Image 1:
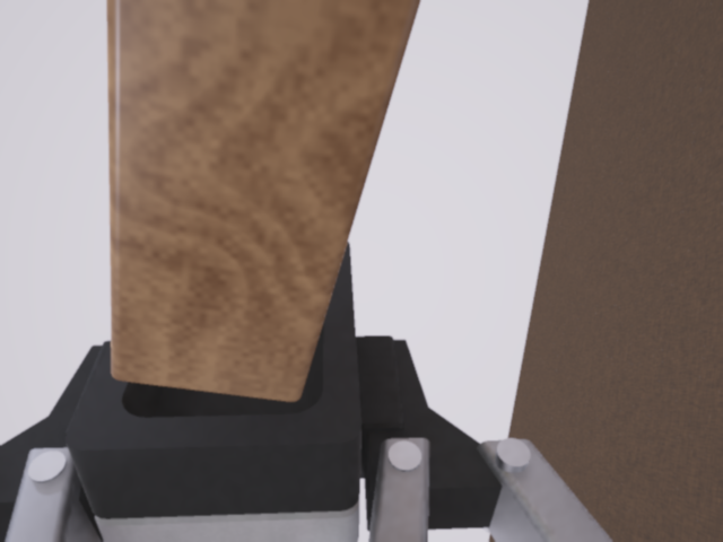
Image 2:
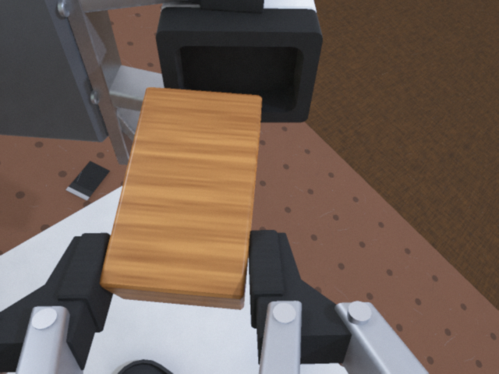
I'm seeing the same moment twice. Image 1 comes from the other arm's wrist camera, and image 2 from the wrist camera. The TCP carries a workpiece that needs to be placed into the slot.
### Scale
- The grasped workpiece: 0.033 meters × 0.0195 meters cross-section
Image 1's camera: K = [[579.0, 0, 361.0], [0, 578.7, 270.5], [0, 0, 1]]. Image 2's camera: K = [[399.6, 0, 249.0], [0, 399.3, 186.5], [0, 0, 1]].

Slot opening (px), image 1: (239, 318)
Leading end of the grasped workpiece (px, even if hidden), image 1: (228, 290)
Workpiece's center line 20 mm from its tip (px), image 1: (249, 151)
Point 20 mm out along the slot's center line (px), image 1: (224, 199)
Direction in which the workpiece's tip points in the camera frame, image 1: [-0.25, 0.75, 0.61]
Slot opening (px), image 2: (239, 81)
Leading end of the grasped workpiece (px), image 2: (206, 109)
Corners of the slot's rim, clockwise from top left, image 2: (173, 45), (305, 47), (295, 112), (182, 112)
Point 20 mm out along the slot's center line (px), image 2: (240, 125)
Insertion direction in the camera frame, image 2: [-0.03, -0.79, 0.61]
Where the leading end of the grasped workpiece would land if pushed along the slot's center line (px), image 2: (208, 84)
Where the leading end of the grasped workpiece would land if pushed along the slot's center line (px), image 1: (237, 363)
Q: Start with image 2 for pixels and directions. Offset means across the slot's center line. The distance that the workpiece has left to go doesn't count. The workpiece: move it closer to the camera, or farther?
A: Closer
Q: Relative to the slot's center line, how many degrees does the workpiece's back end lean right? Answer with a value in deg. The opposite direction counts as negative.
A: -6
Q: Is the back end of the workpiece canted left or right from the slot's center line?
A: Left
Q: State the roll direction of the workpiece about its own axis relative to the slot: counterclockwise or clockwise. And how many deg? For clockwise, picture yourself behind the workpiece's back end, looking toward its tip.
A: 1 degree counterclockwise
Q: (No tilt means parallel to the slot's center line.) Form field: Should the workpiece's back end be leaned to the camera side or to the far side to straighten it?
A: The back end should be leaned 14° to the camera side.
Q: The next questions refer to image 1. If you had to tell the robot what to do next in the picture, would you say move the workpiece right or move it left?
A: I'd say move it right.
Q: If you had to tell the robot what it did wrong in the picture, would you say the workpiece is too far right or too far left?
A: I'd say it's too far left.
